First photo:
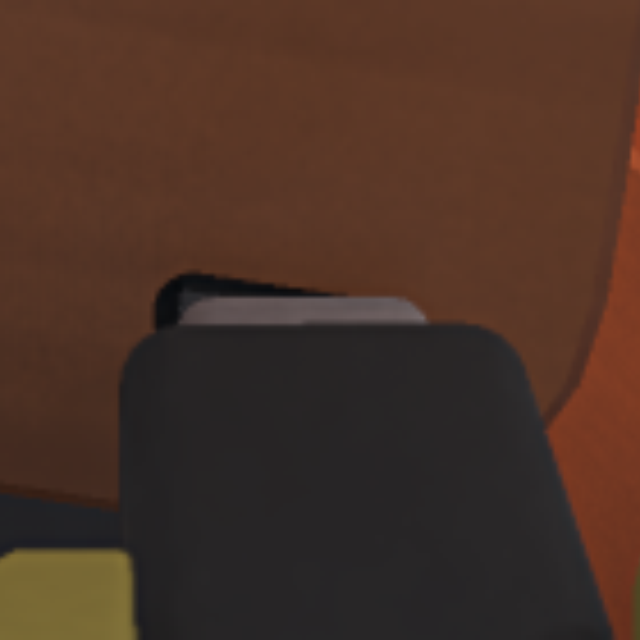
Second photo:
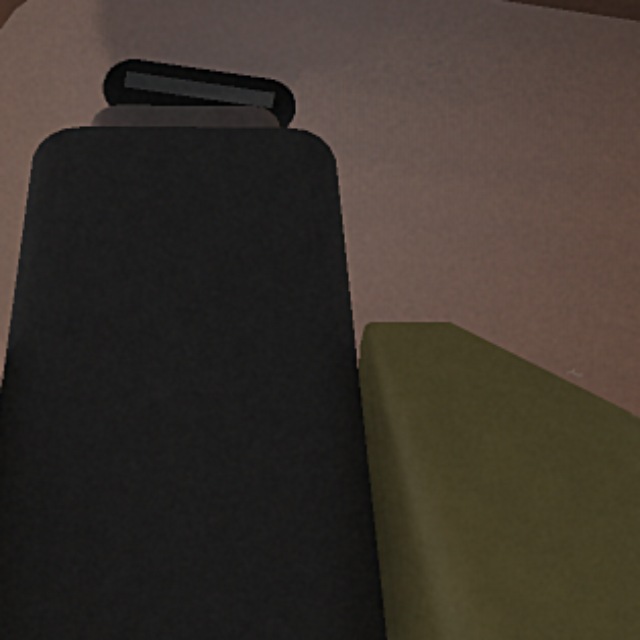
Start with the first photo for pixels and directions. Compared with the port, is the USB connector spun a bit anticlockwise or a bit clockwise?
anticlockwise
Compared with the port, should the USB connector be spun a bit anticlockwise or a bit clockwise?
clockwise
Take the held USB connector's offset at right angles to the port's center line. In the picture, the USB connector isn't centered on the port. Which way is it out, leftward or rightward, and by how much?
Rightward, 0.7 mm
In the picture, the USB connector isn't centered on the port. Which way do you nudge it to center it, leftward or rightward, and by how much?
Leftward, 0.7 mm
